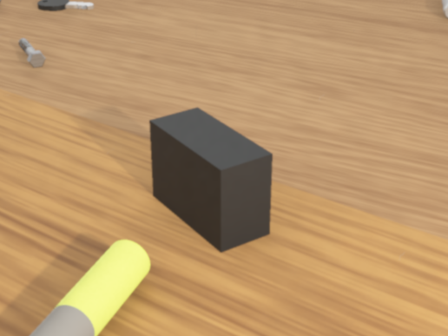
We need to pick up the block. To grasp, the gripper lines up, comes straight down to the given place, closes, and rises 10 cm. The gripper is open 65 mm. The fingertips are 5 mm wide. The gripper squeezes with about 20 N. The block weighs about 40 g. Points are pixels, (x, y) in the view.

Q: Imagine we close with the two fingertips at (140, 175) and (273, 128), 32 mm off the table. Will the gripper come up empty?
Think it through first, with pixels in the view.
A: Way in: clear.
The fingers overlap it by 4 mm from their tips.
Width at the pads: 23 mm
Once gripped, the pads press on it about 5° from head-on.
Weight: about 40 g
Center of mass: (208, 176), 5 mm horizontally from the middle of where it's gripped
The pads can hold that.
Answer: No.
